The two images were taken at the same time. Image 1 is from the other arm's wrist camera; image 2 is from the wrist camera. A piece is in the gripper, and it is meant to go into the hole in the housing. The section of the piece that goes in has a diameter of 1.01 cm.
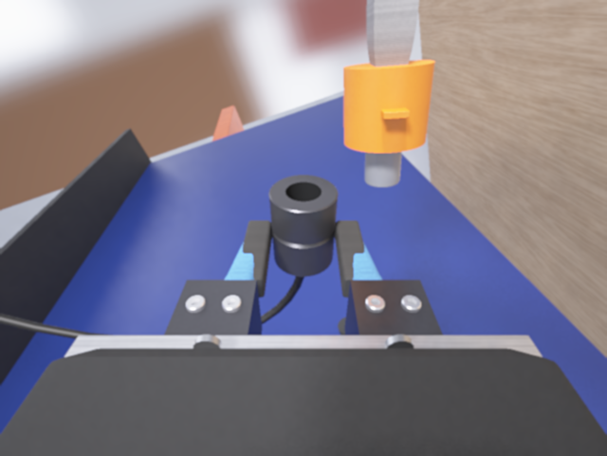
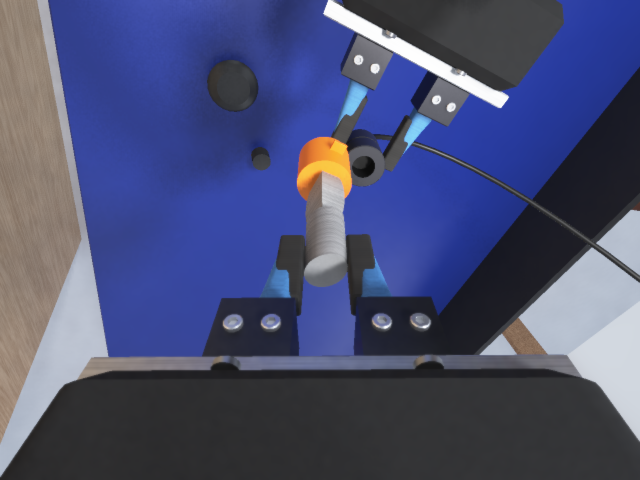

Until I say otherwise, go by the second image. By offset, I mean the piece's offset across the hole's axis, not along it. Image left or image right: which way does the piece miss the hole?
Image left
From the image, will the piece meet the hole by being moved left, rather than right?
No
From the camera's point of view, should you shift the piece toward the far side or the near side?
The far side
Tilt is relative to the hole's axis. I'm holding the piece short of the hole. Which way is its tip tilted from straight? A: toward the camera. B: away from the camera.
A
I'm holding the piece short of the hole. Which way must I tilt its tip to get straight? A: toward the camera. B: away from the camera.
B
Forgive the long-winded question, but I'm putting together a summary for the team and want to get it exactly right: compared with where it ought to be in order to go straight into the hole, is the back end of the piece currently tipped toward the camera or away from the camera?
Away
